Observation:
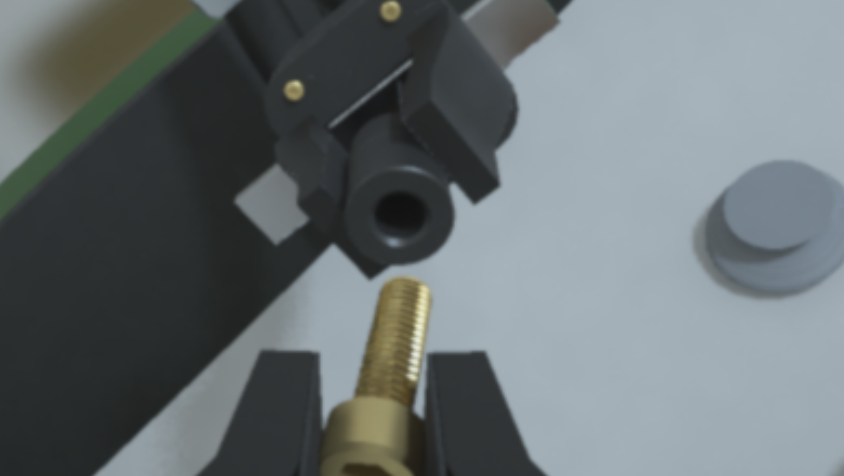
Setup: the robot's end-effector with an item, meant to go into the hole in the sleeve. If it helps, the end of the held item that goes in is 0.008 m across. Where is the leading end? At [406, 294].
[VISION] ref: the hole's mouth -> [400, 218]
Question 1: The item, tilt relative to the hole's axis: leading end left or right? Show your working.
Leading end at [406, 294]
30 mm back along its center line: [371, 460]
If it were straight, that would be at [416, 437]
The difference has a component of 48.0 px left
At about 8.94 px/mm, that's 48.0 / 8.94 = 5.4 mm
Its rear end leans asin(5.4 / 30) = 10° that way, so its leading end points right
So: Right
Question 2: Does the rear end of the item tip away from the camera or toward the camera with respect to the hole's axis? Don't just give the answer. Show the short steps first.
If it were straight, the item would be seen about 33° from end-on
It's seen about 42° from end-on
Its rear end leans 42 - 33 = 9° away from the camera, so its leading end points toward the camera
So: Away
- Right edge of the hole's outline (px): [426, 216]
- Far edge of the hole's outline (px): [401, 241]
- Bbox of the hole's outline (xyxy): [374, 195, 426, 241]
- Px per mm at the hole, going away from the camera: 5.0
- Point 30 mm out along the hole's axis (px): [407, 311]
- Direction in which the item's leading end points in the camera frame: [0.16, -0.46, 0.87]
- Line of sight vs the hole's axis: 26°
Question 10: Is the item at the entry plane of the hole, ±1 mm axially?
No
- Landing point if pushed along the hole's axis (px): [400, 218]
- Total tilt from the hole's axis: 13°
